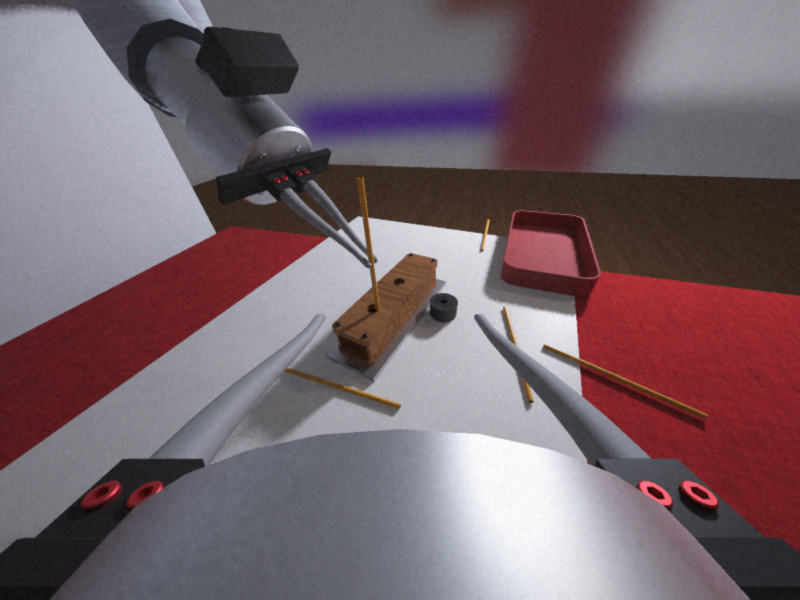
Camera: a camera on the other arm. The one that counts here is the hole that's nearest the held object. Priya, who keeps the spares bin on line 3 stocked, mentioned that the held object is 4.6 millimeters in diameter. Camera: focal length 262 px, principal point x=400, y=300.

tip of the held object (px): x=377, y=308
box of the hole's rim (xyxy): [366, 303, 379, 312]
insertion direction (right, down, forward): [0.05, 0.77, 0.63]
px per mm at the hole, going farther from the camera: 0.6
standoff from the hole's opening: 2.3 mm
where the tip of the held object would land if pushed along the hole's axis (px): x=377, y=310
